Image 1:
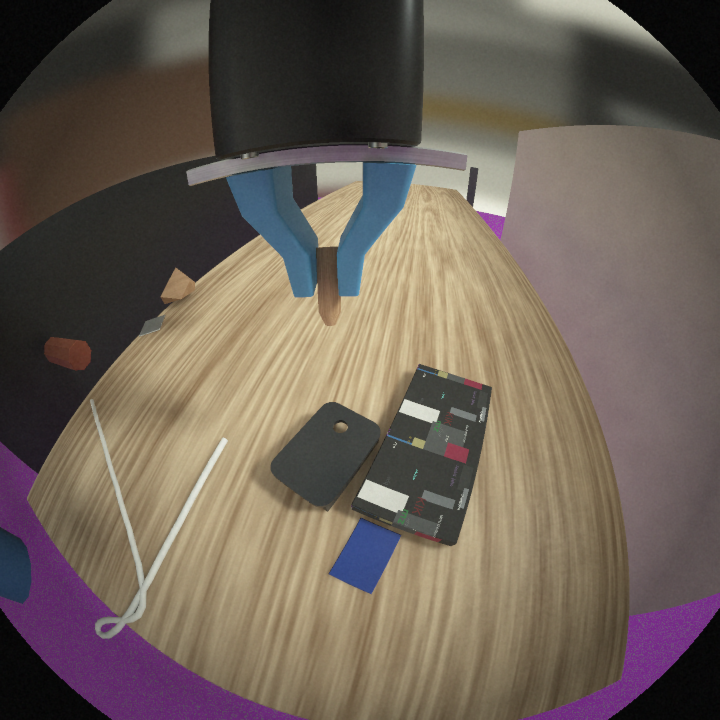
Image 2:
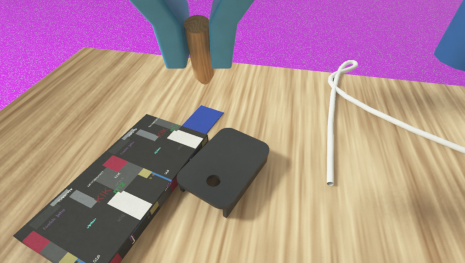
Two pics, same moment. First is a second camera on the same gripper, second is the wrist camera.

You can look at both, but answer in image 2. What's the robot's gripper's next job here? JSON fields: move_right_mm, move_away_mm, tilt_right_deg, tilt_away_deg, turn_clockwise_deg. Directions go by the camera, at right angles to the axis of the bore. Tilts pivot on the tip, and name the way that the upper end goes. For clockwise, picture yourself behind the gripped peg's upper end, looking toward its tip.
{"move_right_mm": 0.0, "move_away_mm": 0.1, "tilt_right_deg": 2, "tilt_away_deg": 19, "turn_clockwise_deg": 0}
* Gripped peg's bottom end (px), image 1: (330, 324)
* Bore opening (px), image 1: (340, 426)
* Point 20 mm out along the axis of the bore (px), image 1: (338, 407)
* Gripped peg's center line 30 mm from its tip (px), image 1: (327, 251)
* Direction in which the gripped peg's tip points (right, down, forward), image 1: [0.01, 0.91, 0.41]
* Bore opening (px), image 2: (213, 180)
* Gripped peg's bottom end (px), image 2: (204, 80)
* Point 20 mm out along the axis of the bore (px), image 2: (211, 161)
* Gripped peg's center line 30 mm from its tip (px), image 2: (197, 28)
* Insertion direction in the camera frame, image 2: [0.00, 0.72, 0.69]
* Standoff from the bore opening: 7.81 cm
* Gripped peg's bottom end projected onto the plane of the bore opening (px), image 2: (213, 180)
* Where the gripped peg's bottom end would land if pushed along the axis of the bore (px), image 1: (340, 426)

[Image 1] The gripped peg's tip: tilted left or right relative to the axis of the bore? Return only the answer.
Left
